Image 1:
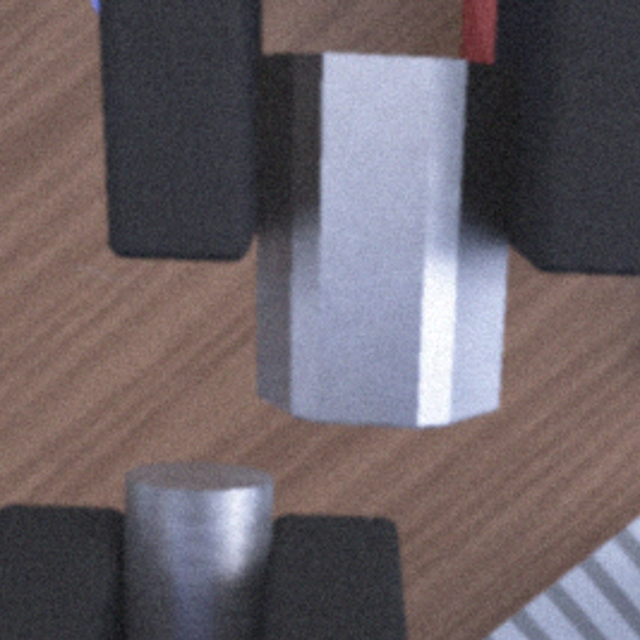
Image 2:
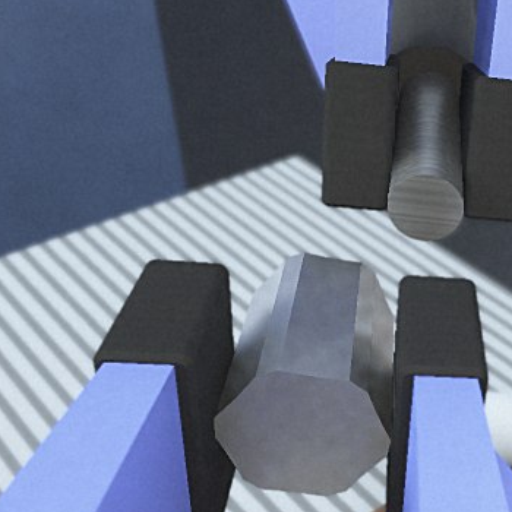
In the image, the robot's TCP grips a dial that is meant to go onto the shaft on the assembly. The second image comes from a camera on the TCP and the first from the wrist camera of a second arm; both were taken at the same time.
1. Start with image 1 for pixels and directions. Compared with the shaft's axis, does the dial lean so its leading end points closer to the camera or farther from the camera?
farther
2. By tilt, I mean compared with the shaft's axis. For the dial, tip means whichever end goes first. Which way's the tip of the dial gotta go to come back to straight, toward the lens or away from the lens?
Toward
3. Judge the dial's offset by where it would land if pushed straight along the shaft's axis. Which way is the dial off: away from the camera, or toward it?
away
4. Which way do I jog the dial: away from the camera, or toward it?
toward
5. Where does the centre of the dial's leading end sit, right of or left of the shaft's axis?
right
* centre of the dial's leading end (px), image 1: [378, 402]
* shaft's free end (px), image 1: [199, 475]
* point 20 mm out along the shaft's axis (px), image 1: [206, 101]
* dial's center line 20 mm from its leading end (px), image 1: [388, 79]
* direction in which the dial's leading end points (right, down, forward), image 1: [-0.05, 0.94, 0.34]
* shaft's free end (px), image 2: [425, 209]
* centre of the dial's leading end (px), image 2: [323, 311]
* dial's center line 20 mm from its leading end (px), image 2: [304, 429]
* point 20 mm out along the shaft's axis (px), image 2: [422, 323]
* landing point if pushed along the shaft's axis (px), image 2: [326, 295]
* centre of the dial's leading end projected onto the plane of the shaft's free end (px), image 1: [375, 445]
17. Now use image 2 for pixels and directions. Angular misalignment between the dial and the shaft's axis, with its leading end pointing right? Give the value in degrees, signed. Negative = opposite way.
-1
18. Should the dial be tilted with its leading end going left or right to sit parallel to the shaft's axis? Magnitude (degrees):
right, 1 deg
